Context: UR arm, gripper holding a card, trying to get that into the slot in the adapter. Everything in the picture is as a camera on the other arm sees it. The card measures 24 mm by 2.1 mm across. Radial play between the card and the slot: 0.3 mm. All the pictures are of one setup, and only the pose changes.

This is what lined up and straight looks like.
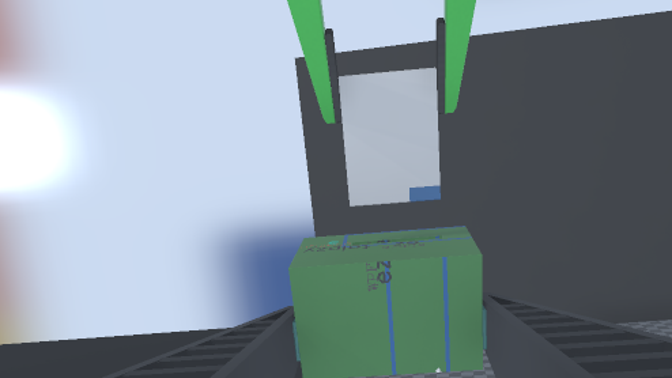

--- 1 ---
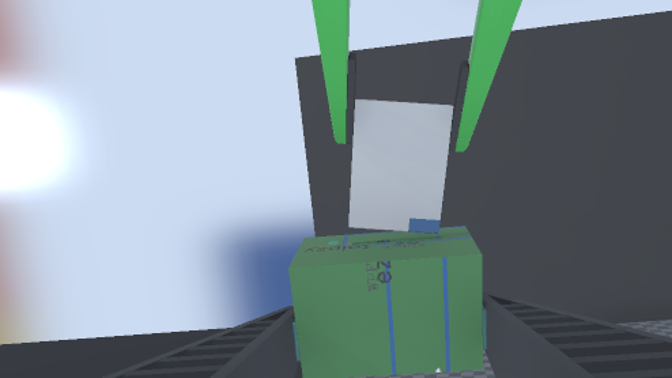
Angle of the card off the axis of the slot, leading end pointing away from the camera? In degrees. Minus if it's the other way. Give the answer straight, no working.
2.8

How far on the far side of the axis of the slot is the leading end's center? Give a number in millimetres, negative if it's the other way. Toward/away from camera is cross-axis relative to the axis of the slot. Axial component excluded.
-1.8

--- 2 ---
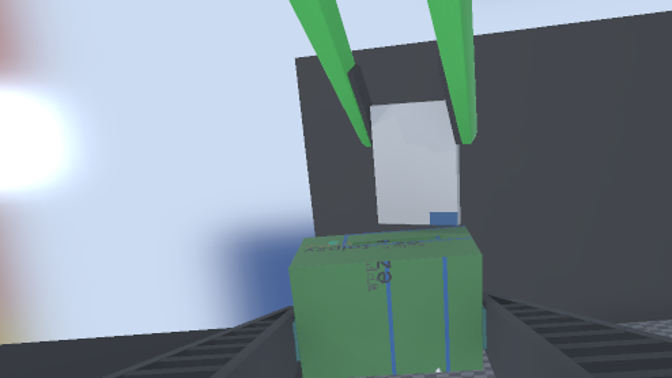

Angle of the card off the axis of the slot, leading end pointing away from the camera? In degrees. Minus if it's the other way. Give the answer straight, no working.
0.0

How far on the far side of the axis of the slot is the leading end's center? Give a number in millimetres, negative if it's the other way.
7.2

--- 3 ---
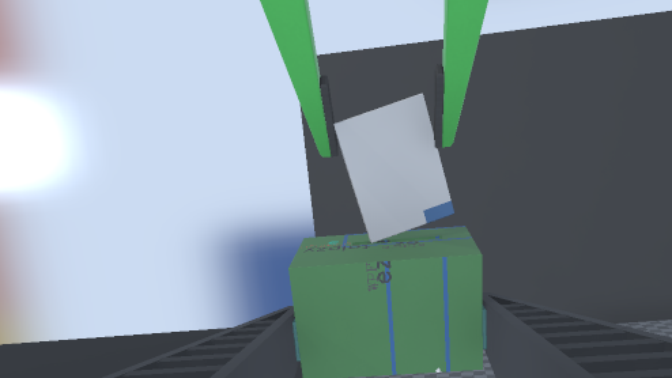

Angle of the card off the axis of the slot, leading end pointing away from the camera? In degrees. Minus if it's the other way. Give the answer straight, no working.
0.0

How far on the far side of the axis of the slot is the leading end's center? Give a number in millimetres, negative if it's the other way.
1.3

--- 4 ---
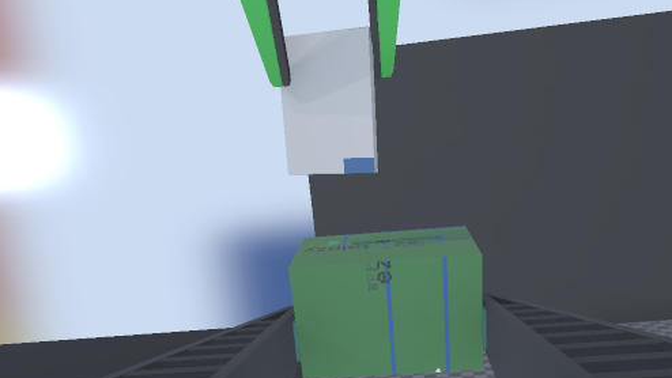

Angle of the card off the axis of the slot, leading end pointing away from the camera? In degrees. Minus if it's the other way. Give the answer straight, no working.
-2.5

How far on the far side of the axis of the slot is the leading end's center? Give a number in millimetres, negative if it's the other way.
-6.6

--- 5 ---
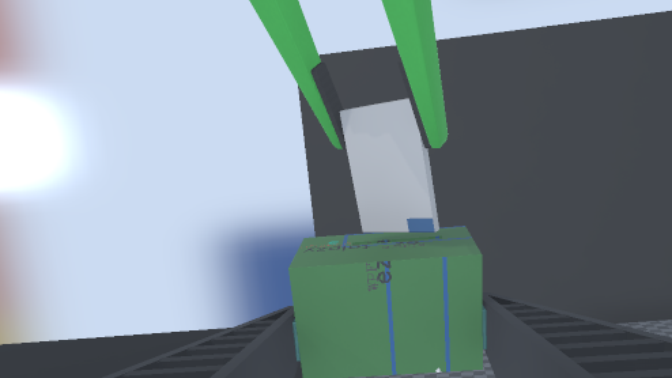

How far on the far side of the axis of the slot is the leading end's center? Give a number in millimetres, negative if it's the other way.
-4.7

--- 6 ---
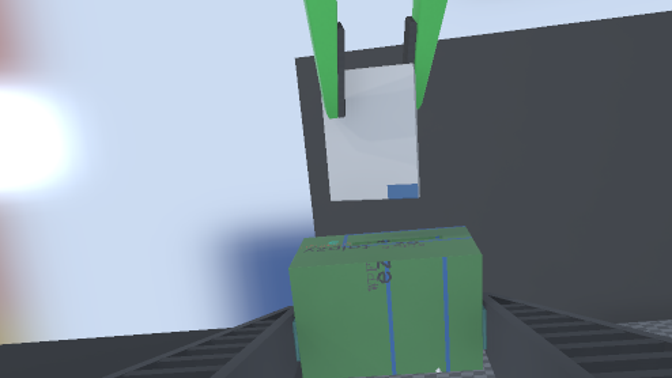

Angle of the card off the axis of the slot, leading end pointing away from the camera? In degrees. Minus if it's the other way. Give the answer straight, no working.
-2.0

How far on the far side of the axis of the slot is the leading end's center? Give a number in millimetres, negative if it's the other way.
-0.3

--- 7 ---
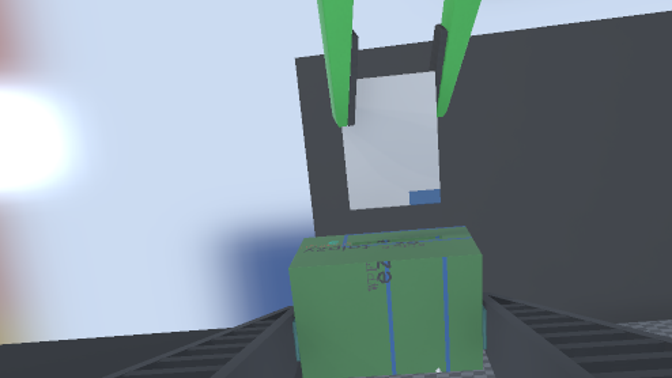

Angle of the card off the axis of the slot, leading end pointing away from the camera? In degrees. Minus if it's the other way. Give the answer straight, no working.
0.5

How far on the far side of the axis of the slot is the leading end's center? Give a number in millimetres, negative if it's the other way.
0.1
